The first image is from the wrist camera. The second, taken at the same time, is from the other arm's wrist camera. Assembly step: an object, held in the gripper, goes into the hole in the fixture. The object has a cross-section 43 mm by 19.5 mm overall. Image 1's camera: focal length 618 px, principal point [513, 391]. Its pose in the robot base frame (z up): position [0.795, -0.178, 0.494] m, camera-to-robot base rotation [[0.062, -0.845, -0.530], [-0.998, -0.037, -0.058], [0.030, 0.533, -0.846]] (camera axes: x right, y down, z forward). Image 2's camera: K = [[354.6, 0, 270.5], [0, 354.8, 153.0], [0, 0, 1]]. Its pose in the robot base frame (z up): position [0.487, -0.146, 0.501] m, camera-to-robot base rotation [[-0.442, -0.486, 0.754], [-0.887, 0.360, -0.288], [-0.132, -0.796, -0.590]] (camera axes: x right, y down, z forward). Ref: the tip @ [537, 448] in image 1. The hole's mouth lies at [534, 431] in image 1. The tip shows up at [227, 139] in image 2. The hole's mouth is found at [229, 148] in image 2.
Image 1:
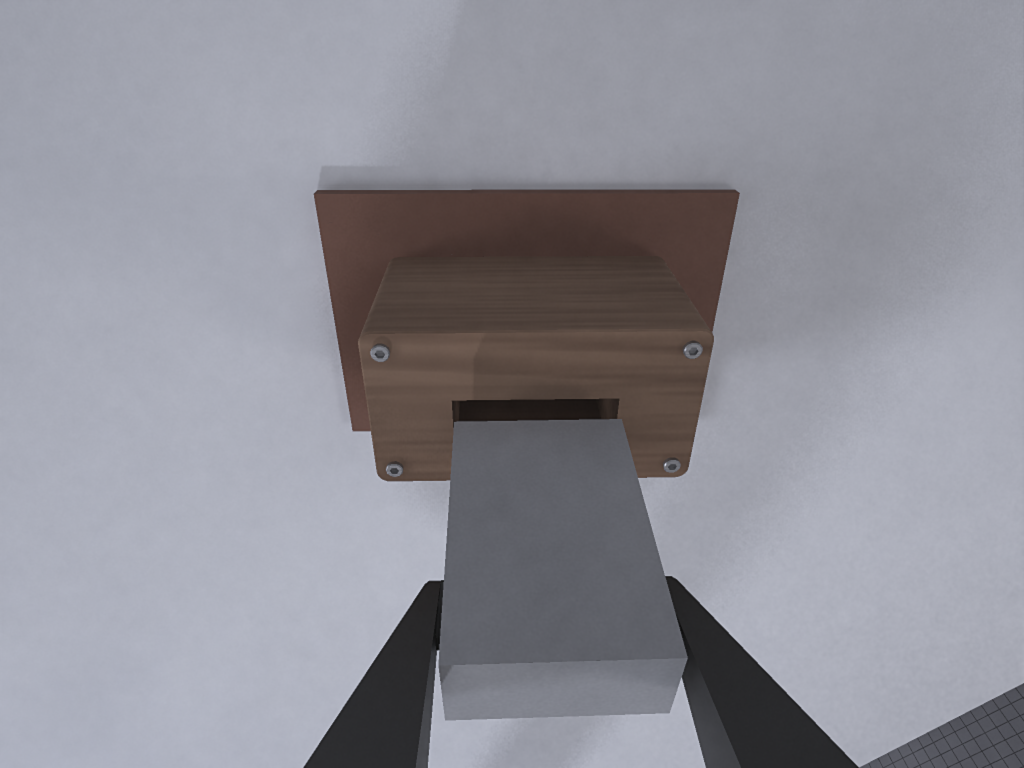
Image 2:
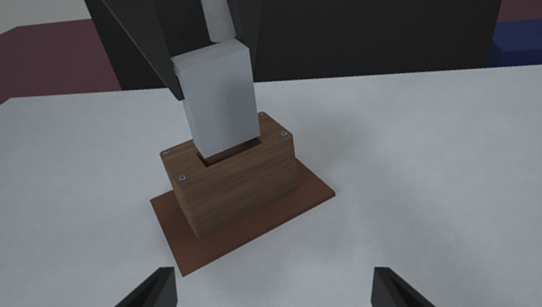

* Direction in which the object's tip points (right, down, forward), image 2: [0.09, 0.76, 0.65]
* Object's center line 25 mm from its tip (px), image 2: [221, 110]
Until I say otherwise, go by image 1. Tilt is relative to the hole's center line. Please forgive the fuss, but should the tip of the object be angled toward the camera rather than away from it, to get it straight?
No
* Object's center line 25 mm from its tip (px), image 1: [544, 521]
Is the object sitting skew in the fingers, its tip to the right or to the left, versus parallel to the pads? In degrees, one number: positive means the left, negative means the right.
0
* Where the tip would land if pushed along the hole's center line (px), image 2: [229, 148]
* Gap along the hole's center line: 7.5 mm
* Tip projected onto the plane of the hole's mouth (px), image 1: [535, 432]
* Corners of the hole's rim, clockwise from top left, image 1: [451, 400], [619, 398], [612, 461], [455, 463]
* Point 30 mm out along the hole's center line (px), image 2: [220, 112]
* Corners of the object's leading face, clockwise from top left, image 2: [194, 143], [247, 122], [260, 135], [204, 158]
